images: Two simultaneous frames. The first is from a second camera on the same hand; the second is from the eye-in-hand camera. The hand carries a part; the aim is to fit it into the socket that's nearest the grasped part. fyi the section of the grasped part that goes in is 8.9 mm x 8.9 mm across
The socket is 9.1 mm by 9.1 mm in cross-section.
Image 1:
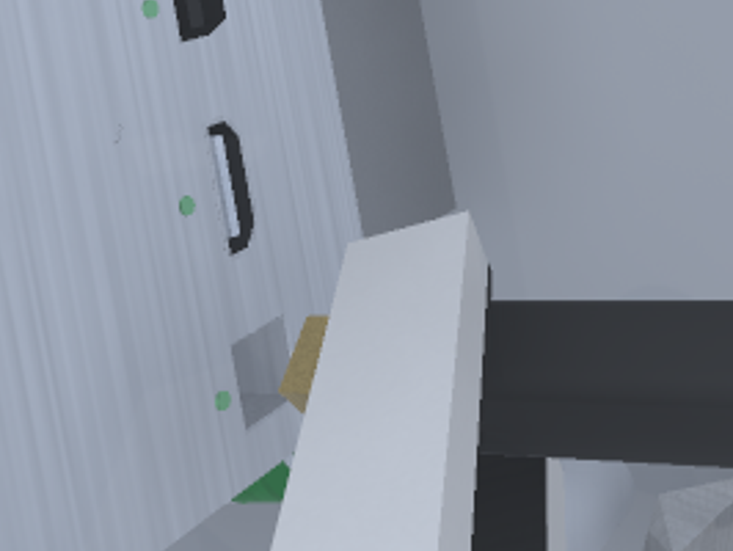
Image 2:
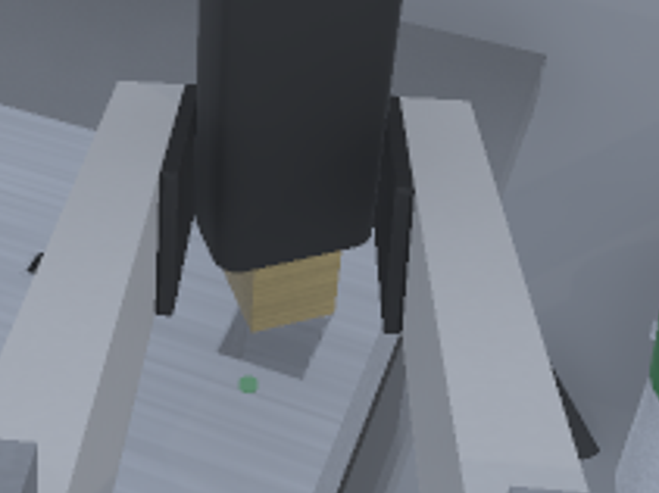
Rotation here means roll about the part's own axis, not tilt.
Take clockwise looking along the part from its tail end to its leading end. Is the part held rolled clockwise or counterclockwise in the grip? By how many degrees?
23° counterclockwise
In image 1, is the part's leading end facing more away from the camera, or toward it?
Away
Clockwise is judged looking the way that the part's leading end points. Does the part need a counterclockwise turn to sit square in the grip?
No
